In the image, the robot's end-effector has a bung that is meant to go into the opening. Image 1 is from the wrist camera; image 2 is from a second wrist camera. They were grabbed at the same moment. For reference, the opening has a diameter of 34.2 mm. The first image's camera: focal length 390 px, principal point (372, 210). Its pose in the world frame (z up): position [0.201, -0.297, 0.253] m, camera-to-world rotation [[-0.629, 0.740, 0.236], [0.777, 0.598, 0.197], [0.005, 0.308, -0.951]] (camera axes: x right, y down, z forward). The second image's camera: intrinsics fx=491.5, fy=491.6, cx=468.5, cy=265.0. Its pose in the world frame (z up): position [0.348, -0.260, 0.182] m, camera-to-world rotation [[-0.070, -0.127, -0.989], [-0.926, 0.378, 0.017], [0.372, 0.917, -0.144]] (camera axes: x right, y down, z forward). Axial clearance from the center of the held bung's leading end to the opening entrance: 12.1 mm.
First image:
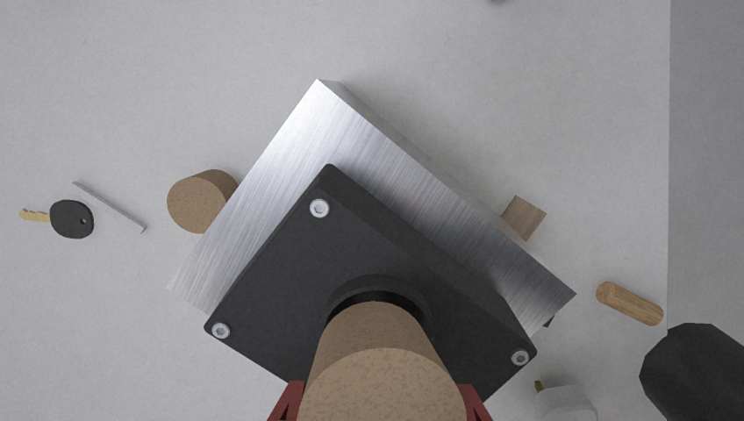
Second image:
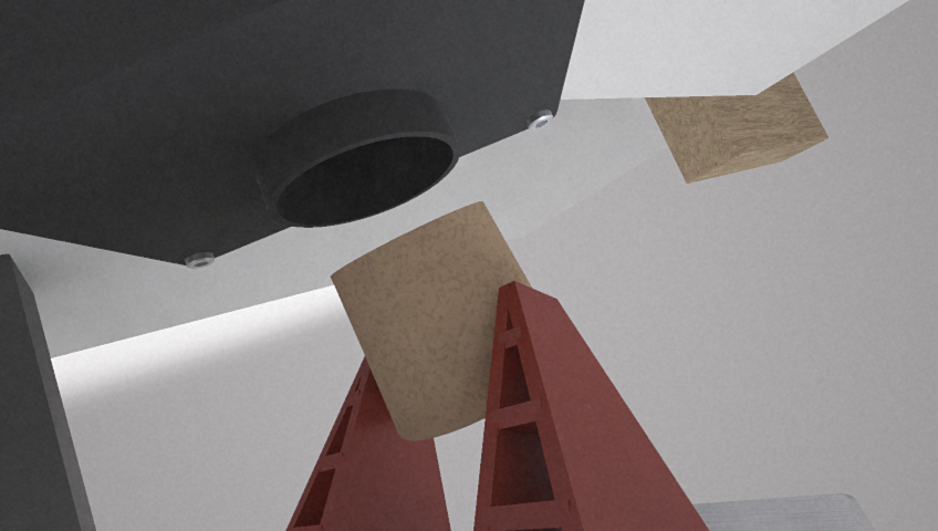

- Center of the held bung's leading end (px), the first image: (373, 354)
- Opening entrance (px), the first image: (376, 337)
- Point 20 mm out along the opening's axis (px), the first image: (378, 384)
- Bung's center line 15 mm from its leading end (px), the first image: (376, 384)
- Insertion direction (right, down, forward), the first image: [-0.01, -0.31, 0.95]
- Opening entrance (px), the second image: (369, 185)
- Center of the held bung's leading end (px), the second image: (408, 239)
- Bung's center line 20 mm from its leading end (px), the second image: (455, 333)
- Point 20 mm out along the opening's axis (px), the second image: (406, 283)
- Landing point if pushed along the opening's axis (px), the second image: (385, 182)
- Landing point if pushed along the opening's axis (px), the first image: (372, 329)
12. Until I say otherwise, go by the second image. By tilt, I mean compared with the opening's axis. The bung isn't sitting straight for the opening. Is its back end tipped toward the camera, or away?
Away
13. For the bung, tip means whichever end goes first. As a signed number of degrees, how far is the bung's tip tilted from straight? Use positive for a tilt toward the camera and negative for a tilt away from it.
+9.6°
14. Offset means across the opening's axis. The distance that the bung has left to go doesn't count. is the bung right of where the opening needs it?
yes
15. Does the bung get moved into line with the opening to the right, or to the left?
left
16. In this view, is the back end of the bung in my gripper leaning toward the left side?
No
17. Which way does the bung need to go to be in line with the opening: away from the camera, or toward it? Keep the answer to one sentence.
It needs to go toward the camera.
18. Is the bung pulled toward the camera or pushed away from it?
pushed
